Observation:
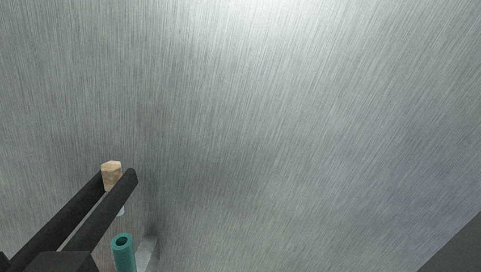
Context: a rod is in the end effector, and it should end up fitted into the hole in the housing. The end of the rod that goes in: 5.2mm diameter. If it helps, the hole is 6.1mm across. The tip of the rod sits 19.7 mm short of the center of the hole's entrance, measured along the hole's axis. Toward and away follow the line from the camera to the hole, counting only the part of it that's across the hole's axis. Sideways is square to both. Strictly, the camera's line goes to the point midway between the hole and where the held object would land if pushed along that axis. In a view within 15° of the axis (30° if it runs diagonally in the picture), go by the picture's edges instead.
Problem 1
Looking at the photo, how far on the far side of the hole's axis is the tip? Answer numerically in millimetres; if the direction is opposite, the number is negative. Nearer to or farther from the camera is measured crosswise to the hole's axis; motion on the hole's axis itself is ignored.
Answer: +2.3
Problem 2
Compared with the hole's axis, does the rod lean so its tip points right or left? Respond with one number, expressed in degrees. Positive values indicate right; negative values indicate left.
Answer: 0
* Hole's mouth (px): [121, 241]
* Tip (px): [119, 213]
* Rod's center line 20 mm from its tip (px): [114, 184]
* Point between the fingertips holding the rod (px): [120, 175]
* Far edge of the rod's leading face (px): [118, 209]
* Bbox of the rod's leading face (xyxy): [113, 209, 124, 216]
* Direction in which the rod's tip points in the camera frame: [-0.14, 0.88, 0.45]
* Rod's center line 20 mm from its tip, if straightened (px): [114, 184]
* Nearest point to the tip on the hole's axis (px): [117, 216]
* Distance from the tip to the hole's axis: 2.6 mm
